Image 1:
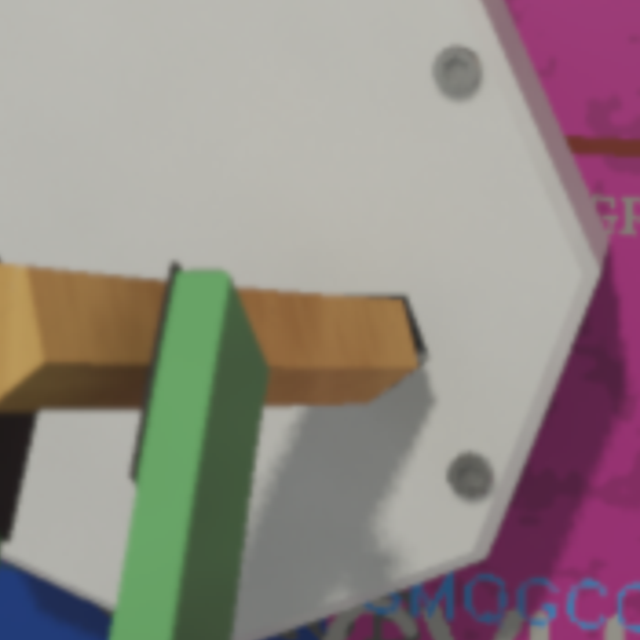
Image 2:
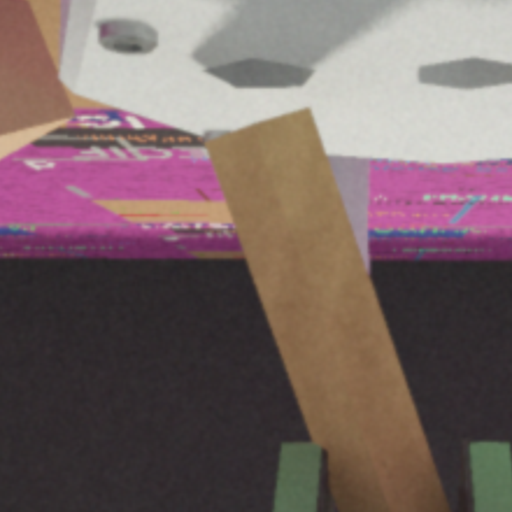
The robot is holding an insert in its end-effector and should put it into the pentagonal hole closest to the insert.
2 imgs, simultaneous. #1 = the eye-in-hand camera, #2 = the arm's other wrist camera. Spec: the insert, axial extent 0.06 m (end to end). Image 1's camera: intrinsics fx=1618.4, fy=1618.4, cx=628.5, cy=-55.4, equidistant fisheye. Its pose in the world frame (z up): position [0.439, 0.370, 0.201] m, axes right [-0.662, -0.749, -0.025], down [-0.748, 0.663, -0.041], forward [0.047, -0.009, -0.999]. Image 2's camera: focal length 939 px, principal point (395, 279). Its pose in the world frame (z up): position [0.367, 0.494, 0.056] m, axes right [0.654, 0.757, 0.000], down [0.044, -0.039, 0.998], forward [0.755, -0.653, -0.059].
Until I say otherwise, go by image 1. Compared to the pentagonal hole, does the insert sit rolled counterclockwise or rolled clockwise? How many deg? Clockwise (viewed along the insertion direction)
clockwise, 1 degree
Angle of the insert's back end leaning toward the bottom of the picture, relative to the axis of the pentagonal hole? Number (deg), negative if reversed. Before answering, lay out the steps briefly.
Tip at (369, 345)
50 mm back along its center line: (68, 333)
If it were straight, that would be at (252, 475)
The difference has a component of 118.6 px toward the top of the picture
At about 12.28 px/mm, that's 118.6 / 12.28 = 9.7 mm
Its back end leans asin(9.7 / 50) = 11° that way, so its tip points toward the bottom of the picture
=> -11
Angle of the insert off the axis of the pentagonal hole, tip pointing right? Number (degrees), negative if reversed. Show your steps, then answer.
Tip at (369, 345)
50 mm back along its center line: (68, 333)
If it were straight, that would be at (252, 475)
The difference has a component of 194.0 px left
At about 12.04 px/mm, that's 194.0 / 12.04 = 16.1 mm
Its back end leans asin(16.1 / 50) = 19° that way, so its tip points right
=> 19
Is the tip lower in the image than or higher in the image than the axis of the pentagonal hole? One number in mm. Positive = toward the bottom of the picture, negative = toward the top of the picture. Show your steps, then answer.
Tip at (369, 345), pentagonal hole at (375, 341)
Gap along the axis ≈ 5.3 mm
Pushed straight in, it lands at (378, 336)
Its miss has a component of 5.4 px toward the top of the picture
Scale that way ≈ 8.86 px/mm
Offset = 5.4 / 8.86 = 0.6 mm
=> -0.6
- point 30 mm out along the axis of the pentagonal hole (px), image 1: (317, 405)
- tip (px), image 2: (259, 124)
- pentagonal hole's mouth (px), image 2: (261, 75)
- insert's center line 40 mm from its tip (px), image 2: (378, 460)
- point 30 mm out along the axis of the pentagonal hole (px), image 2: (259, 353)
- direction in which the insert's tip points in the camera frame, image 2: [-0.32, -0.94, -0.14]
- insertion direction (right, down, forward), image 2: [0.00, -1.00, 0.06]
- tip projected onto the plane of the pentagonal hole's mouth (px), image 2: (259, 76)
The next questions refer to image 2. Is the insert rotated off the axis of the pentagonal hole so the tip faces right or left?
left
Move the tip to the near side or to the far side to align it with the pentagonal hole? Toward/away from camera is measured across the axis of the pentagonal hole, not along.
near side
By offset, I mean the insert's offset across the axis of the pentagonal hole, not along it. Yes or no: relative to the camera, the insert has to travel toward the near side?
Yes
